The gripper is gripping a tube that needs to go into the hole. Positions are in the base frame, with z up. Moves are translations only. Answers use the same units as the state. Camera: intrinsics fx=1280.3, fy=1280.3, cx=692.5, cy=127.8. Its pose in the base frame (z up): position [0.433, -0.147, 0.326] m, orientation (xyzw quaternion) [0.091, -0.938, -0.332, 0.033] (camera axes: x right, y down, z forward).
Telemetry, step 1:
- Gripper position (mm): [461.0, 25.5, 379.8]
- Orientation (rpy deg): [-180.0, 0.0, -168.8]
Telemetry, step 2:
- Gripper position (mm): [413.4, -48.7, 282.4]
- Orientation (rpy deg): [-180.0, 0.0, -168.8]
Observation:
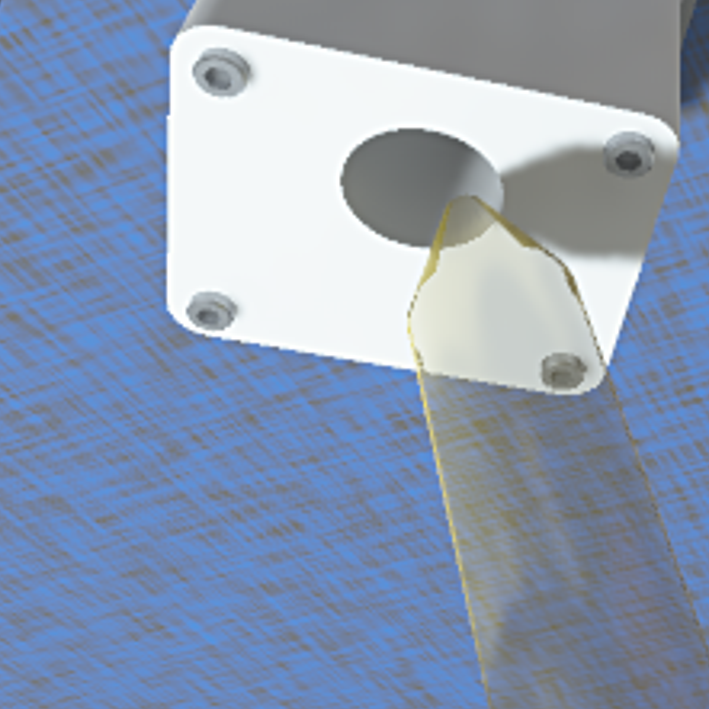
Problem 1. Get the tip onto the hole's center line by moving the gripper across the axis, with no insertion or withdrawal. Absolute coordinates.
[418.5, -48.8, 282.4]

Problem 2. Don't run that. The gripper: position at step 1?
[461.0, 25.5, 379.8]

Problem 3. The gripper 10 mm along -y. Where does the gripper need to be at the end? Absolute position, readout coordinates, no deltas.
[413.4, -58.7, 282.4]
